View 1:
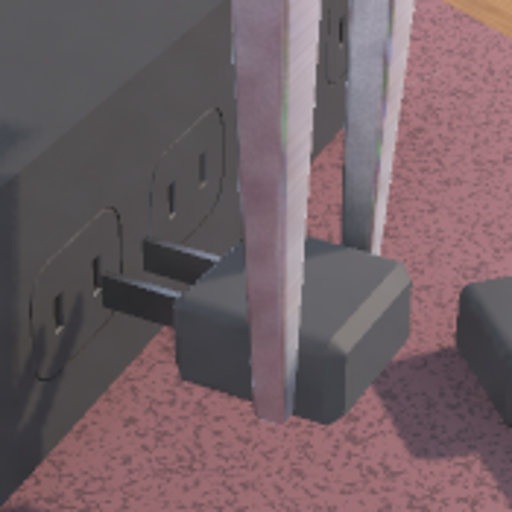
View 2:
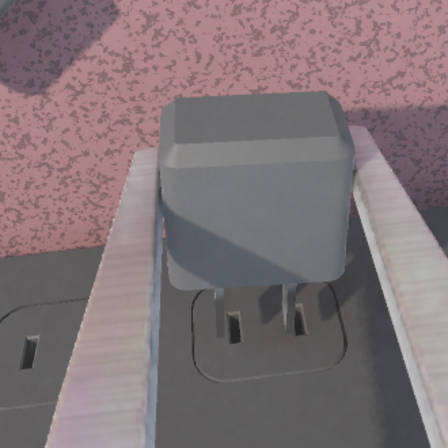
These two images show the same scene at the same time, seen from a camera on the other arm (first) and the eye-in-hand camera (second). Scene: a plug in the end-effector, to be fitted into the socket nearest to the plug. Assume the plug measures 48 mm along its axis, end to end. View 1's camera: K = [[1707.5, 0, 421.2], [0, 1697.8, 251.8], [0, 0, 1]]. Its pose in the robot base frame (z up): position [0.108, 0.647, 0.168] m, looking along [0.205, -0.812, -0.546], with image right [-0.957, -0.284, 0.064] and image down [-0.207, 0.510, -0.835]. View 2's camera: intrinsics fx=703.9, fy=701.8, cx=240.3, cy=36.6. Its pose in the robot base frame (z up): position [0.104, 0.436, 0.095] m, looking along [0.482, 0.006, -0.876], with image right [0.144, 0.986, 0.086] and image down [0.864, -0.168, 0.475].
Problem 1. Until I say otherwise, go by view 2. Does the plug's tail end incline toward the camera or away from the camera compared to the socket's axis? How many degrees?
Toward, 1 deg
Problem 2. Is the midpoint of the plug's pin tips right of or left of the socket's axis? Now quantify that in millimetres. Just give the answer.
Left, 2.4 mm
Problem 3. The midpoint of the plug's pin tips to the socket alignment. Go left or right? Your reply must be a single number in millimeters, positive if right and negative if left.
2.4
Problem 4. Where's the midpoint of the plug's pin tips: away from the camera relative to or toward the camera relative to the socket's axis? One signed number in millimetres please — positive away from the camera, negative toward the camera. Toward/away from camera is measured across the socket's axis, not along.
-5.5
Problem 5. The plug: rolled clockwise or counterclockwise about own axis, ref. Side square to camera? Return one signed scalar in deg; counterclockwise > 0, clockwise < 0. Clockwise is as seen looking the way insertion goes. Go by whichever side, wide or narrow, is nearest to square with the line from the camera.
5
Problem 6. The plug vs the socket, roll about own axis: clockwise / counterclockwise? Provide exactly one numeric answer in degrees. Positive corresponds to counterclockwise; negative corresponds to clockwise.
-1
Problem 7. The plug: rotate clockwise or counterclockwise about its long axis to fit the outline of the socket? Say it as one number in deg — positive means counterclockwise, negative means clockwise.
1
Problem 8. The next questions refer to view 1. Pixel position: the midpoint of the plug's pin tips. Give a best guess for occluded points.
[123, 270]
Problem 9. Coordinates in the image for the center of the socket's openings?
[78, 293]
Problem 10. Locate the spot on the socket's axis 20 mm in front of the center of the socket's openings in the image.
[184, 323]
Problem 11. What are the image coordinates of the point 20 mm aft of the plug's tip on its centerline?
[227, 301]
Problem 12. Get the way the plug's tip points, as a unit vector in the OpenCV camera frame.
[-0.91, -0.25, 0.32]
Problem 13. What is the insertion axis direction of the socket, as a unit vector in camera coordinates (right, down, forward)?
[-0.93, -0.24, 0.26]
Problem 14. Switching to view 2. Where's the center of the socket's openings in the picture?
[266, 323]
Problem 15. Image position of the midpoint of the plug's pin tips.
[254, 322]
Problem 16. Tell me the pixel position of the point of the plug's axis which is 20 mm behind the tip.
[254, 245]
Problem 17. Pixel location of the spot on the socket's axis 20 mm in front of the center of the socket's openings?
[260, 250]
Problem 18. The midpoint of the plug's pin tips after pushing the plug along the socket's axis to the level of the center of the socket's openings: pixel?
[256, 348]
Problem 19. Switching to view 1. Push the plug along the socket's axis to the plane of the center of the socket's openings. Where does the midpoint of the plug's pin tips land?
[85, 259]
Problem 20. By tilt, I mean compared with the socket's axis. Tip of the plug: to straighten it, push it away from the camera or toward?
Toward
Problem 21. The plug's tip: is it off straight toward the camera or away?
Away, by 4°.
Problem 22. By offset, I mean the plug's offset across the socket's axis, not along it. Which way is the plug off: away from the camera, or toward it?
toward
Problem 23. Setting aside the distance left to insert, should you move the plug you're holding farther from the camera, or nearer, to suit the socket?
Farther
